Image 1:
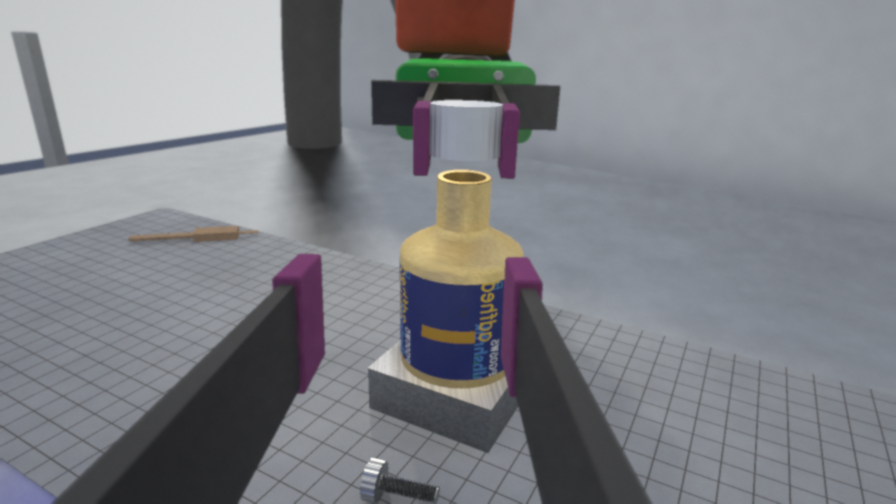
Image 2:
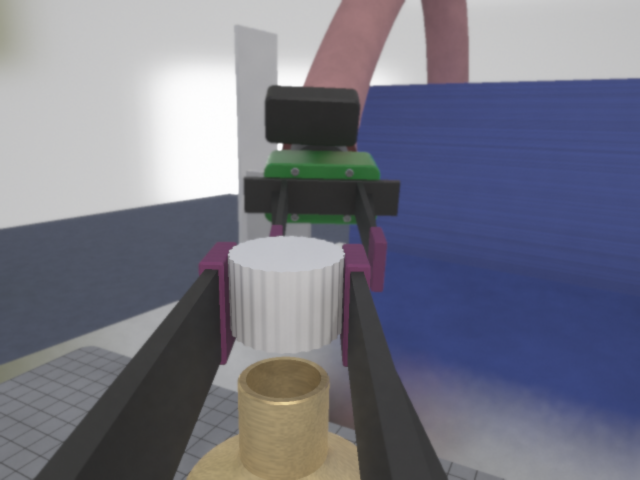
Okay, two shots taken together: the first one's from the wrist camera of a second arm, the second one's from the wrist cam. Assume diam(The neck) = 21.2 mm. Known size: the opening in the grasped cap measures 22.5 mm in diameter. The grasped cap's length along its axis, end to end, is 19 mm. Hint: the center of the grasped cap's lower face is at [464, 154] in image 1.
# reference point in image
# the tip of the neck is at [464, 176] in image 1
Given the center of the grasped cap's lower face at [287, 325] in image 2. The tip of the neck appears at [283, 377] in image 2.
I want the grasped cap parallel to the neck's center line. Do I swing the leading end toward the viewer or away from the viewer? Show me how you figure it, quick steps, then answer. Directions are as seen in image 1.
If it were straight, the grasped cap would be seen about 78° from end-on
It's seen about 80° from end-on
Its upper end leans 80 - 78 = 2° away from the viewer, so its leading end points toward the viewer
Final answer: Away
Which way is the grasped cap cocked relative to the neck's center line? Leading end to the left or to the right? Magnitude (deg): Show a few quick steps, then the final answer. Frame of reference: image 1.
Leading end at [464, 154]
10 mm back along its center line: [465, 127]
If it were straight, that would be at [465, 127]
The difference has a component of 0.0 px to the left
At about 2.72 px/mm, that's 0.0 / 2.72 = 0.0 mm
Its upper end leans asin(0.0 / 10) = 0° that way
Final answer: 0 degrees
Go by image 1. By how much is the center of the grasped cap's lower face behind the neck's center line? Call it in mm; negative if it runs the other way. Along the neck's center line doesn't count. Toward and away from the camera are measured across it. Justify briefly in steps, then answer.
Image 1: leading end at [464, 154], neck at [464, 176]
Image 2: leading end at [287, 325], neck at [283, 377]
Let g be the gap along the axis, d the offset away from image 1's camera, and s the offset to the right in image 1
s ≈ -0.3 mm
In image 1 it looks 8.1 mm out along the axis: 0.97 g + 0.25 d = 8.1
In image 2 it looks 11.9 mm out along the axis: 0.87 g - 0.49 d + 0.04 s = 11.9
Solving: g = 10.0 mm, d = -6.5 mm
Final answer: -6.5
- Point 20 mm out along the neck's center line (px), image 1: [466, 125]
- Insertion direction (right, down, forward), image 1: [-0.03, 0.92, 0.38]
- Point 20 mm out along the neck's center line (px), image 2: [283, 296]
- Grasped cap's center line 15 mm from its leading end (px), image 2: [286, 266]
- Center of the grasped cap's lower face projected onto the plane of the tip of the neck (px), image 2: [287, 363]
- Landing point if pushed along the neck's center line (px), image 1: [463, 181]
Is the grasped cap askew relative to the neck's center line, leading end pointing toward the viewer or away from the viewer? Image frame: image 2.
Away
